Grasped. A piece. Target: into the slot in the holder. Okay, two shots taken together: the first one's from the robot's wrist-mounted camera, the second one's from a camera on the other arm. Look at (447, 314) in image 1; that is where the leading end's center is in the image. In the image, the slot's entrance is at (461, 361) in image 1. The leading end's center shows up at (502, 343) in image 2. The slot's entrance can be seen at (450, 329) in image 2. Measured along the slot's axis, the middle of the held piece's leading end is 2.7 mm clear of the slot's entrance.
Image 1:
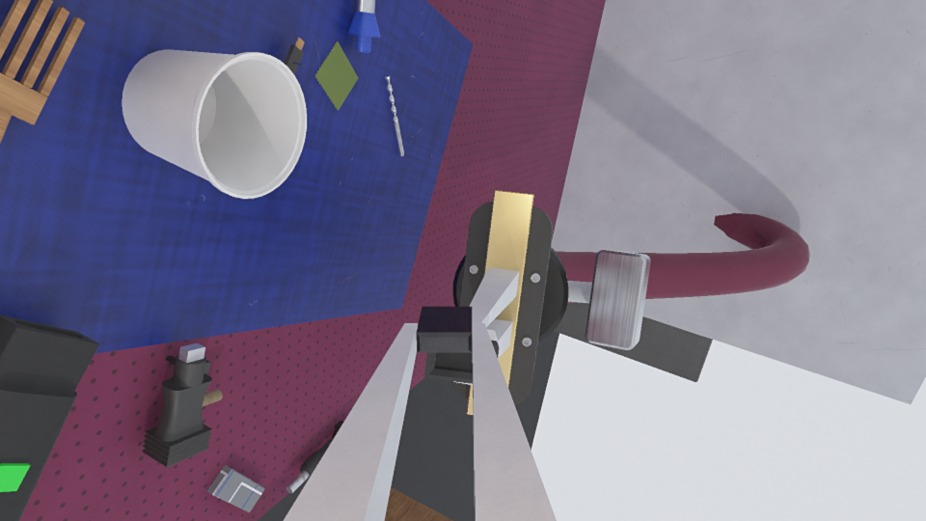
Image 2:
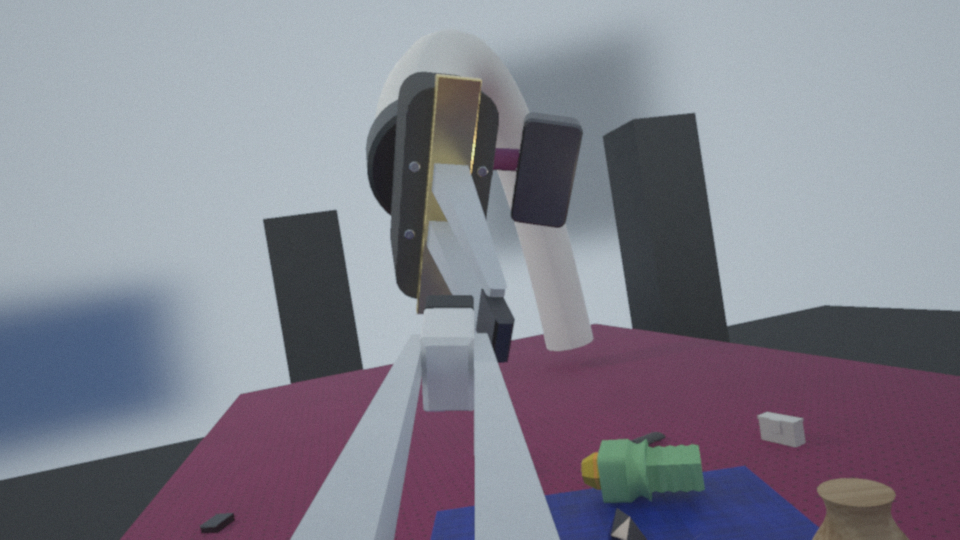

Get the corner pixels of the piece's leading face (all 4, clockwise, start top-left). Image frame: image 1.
(425, 308), (468, 308), (468, 320), (425, 320)

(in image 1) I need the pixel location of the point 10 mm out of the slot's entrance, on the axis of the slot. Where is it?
(461, 370)

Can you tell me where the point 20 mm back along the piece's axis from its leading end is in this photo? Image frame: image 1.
(444, 341)

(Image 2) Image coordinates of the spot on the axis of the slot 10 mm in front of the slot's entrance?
(452, 312)

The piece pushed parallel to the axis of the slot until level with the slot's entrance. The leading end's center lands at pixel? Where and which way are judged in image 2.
(502, 347)

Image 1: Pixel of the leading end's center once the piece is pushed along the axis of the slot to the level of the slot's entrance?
(447, 312)

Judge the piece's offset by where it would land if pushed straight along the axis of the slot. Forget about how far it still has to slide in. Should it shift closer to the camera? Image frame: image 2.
Yes

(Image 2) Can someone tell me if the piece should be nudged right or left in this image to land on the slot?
It should be nudged left.

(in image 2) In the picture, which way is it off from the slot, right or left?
right

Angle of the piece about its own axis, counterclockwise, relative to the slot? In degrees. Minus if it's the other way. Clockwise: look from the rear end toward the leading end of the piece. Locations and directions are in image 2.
7

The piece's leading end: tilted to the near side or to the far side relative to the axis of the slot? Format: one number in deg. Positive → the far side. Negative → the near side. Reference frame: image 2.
1

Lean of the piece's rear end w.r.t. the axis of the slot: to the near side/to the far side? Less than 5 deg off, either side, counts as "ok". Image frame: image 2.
ok

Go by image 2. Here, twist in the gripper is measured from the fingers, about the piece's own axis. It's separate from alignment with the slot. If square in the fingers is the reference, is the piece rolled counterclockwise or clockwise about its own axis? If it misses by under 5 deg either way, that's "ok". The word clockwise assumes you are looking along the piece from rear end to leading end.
ok

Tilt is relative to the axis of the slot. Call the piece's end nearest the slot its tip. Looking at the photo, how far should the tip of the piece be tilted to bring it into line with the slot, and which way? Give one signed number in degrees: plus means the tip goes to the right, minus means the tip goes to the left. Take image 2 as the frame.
-11°

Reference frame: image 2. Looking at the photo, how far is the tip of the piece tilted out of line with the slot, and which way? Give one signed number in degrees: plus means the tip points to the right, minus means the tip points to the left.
11°

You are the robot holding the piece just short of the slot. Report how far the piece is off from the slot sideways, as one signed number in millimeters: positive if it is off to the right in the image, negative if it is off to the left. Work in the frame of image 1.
-4 mm

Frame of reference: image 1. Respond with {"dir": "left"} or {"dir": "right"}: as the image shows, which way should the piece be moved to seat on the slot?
{"dir": "right"}
